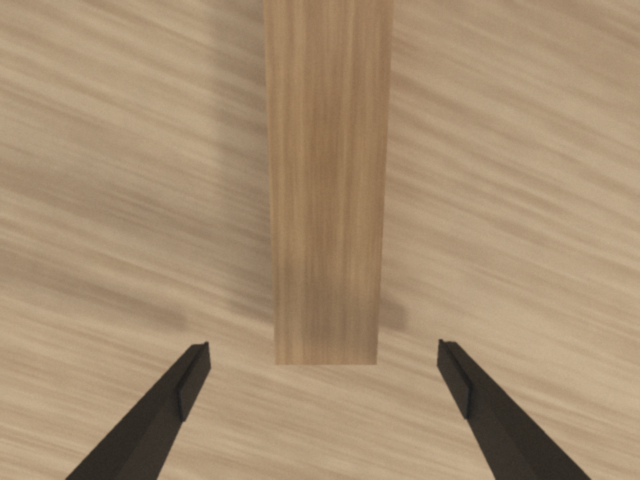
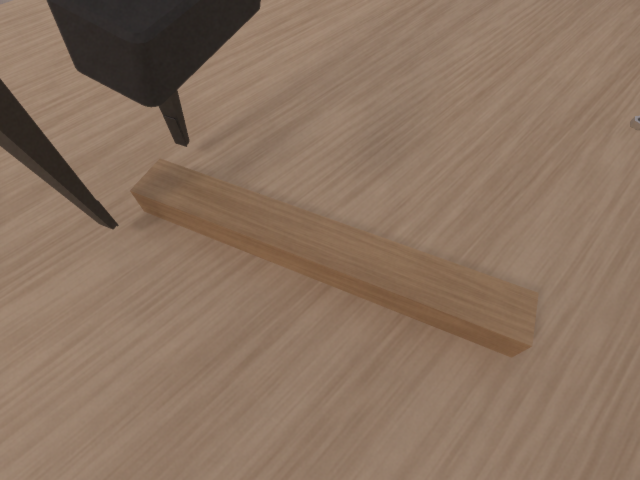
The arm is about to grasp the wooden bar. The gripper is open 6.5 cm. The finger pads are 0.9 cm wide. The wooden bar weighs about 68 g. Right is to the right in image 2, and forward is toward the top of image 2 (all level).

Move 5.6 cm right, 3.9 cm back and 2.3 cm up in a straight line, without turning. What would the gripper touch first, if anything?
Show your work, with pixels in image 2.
Path of the gripper's tip: [149, 181] to [226, 210]
Height above the table: 1.2 cm to 3.5 cm
Nothing is in the way.
Answer: Nothing
